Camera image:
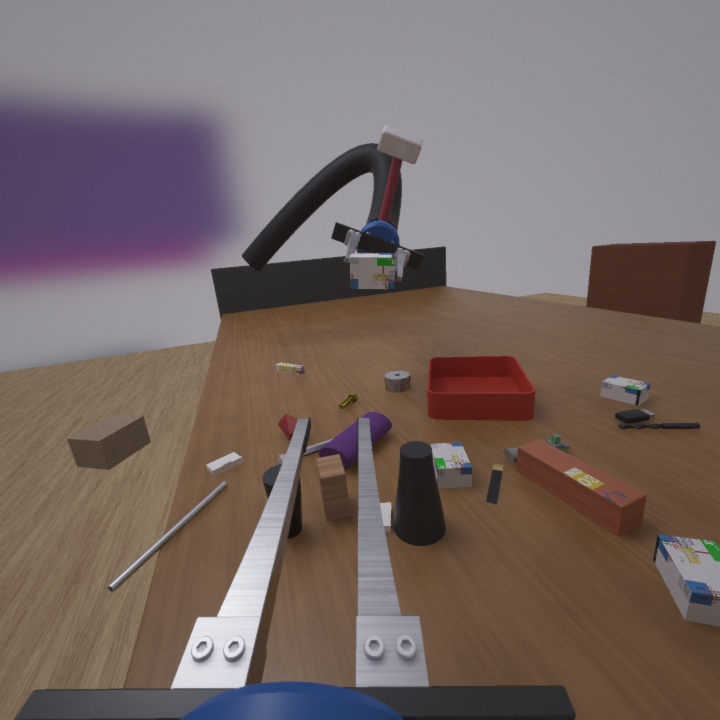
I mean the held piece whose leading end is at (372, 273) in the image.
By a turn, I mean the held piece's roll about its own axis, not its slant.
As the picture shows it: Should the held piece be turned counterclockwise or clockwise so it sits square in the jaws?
clockwise
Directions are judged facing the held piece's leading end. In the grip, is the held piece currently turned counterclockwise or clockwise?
counterclockwise
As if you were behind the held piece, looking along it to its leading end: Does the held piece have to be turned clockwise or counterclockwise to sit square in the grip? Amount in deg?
counterclockwise, 20°
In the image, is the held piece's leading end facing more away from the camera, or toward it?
toward
